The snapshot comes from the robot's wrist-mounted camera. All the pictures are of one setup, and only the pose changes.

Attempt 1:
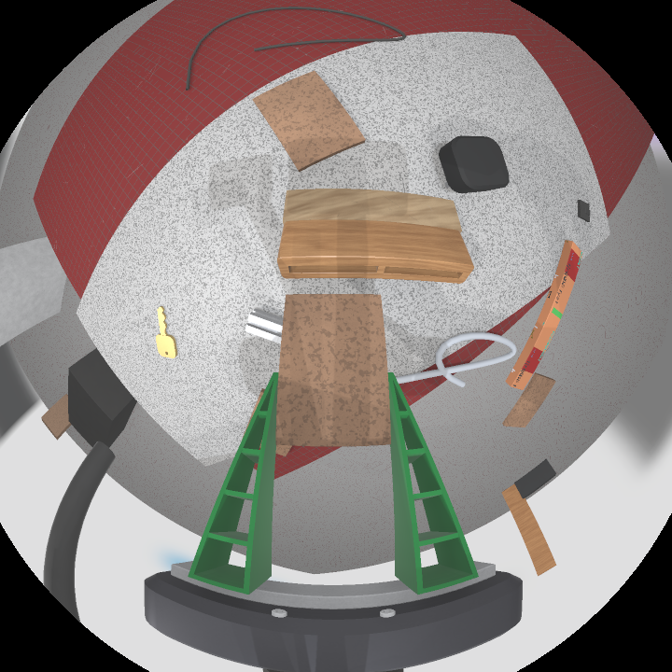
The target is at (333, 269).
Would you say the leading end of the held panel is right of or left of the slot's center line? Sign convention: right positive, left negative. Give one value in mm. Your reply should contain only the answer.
0.0

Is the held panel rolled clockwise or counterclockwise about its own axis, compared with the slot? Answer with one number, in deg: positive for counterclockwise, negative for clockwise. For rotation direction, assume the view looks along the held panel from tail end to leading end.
0

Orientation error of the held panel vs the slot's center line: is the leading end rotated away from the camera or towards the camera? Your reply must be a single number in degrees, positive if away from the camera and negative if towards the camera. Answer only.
0
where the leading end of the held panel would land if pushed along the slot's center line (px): (333, 269)
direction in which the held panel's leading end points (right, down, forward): [0.00, -0.93, 0.38]

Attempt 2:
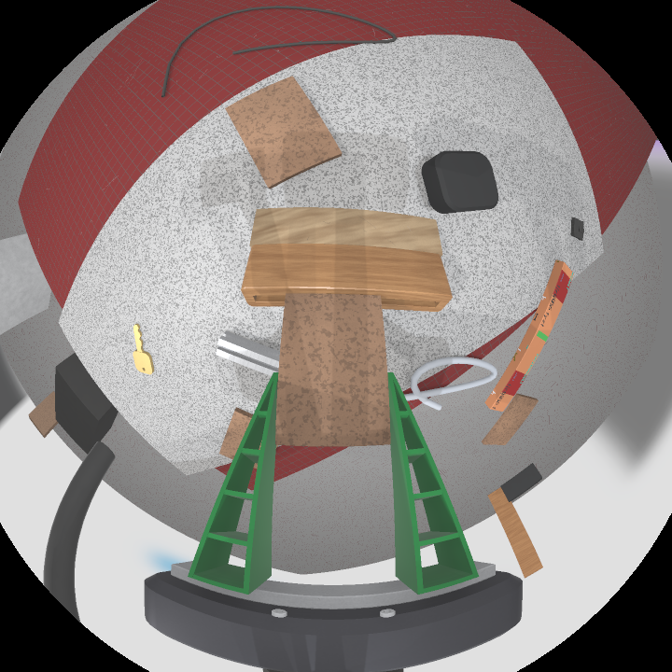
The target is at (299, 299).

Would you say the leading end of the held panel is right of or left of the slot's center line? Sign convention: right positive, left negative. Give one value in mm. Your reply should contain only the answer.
19.8

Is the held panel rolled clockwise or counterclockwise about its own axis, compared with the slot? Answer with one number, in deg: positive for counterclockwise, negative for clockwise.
1

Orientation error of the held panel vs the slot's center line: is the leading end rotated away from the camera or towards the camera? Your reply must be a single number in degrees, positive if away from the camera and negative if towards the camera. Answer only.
0
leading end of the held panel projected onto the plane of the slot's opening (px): (333, 296)
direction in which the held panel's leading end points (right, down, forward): [0.00, -0.93, 0.38]

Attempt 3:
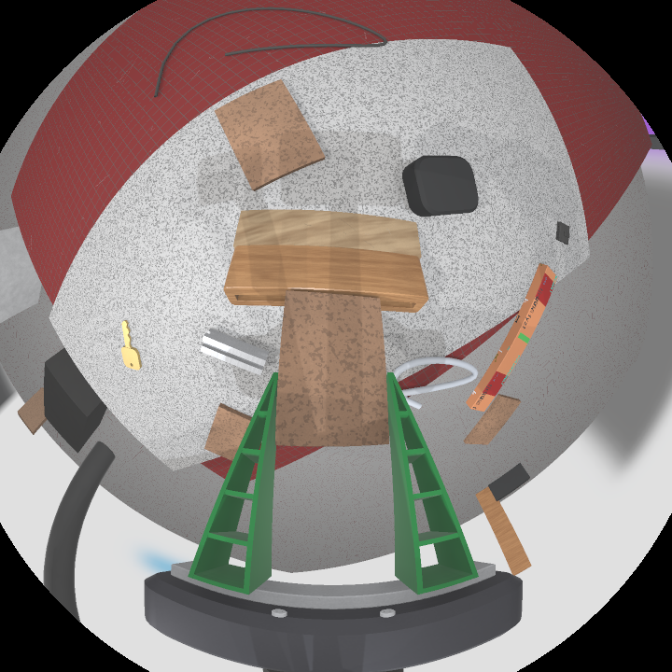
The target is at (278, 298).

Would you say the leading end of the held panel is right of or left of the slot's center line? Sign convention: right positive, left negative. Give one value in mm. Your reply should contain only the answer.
32.4

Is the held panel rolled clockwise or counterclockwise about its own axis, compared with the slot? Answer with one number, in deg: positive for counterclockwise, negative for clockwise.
-3

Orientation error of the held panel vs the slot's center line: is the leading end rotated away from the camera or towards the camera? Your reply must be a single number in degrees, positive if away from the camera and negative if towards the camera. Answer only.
0
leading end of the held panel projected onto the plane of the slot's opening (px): (333, 292)
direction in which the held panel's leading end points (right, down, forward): [0.00, -0.93, 0.38]

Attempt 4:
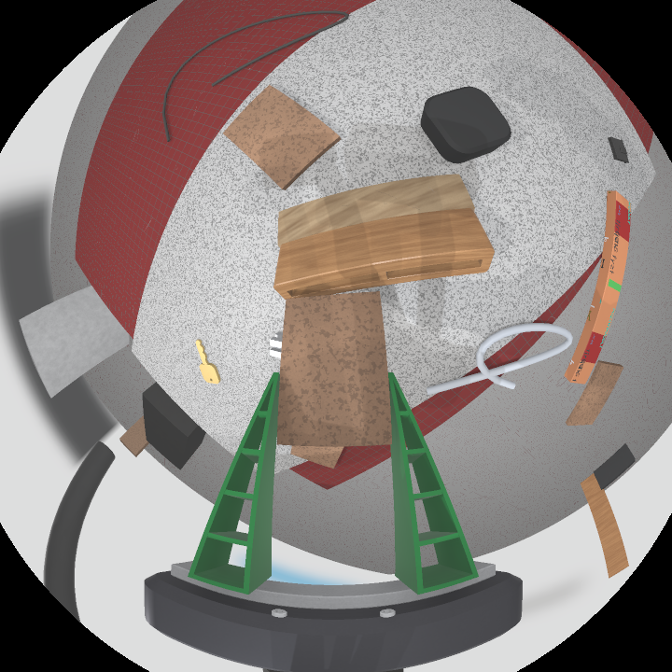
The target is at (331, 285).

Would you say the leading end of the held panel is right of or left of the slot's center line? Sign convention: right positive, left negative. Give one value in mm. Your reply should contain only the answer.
0.5

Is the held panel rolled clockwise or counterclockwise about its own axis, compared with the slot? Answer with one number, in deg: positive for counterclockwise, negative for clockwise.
-11

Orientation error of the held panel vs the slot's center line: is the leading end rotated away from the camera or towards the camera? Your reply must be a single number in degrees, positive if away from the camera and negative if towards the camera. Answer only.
1
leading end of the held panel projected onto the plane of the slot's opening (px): (332, 288)
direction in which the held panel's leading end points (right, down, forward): [-0.01, -0.92, 0.39]

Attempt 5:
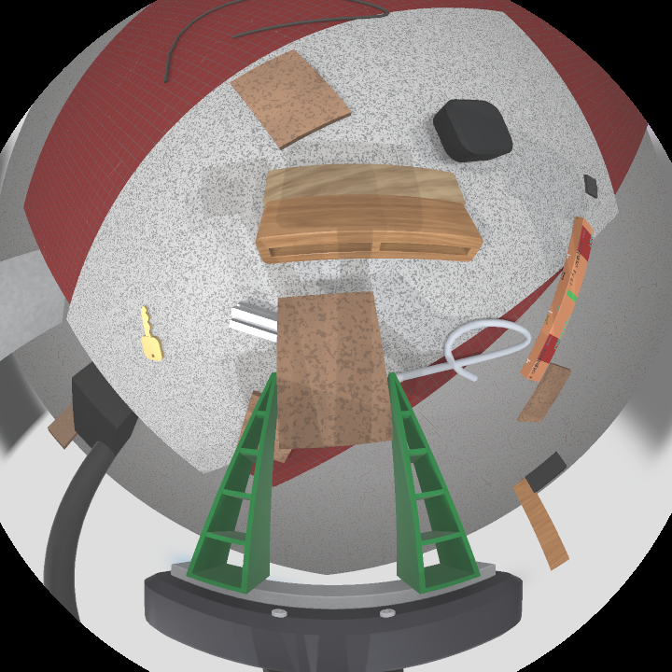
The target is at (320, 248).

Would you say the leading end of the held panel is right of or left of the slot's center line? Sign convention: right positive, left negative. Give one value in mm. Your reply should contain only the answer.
2.8

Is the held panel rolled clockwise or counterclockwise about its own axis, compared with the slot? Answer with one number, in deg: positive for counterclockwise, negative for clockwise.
-2
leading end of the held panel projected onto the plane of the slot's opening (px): (325, 273)
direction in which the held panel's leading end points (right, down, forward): [-0.08, -0.92, 0.37]

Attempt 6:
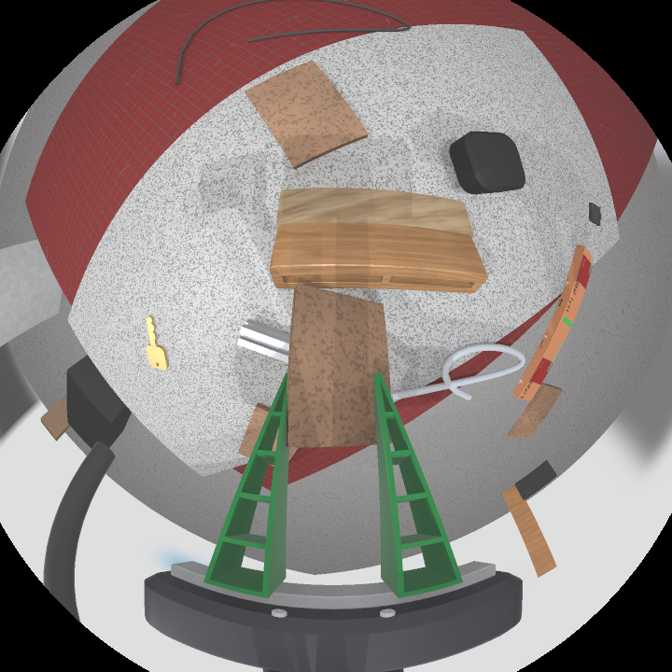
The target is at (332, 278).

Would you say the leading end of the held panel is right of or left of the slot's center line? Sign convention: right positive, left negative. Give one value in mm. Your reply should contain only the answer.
4.8

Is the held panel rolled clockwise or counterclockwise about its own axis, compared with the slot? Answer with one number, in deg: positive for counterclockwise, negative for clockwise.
-23

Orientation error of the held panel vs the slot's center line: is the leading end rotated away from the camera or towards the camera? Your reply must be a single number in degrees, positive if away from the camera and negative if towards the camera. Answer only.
0
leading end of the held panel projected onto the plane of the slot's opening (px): (341, 289)
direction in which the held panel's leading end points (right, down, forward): [0.00, -0.93, 0.38]

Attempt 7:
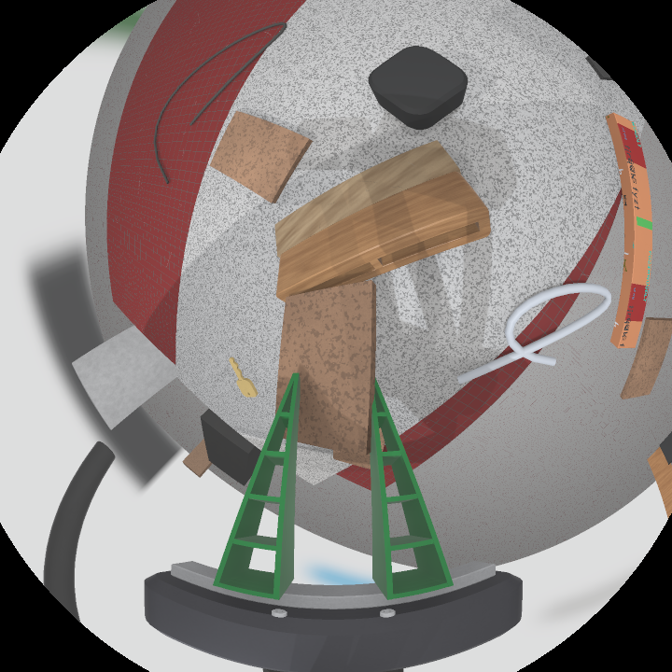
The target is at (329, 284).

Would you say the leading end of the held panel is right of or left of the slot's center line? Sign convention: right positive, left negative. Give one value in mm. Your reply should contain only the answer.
-1.4

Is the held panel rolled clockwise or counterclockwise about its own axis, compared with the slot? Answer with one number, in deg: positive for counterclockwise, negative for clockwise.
-4

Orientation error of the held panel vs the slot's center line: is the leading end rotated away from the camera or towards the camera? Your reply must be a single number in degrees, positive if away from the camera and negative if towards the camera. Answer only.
-11
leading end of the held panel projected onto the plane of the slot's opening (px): (326, 280)
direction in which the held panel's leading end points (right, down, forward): [0.05, -0.97, 0.22]
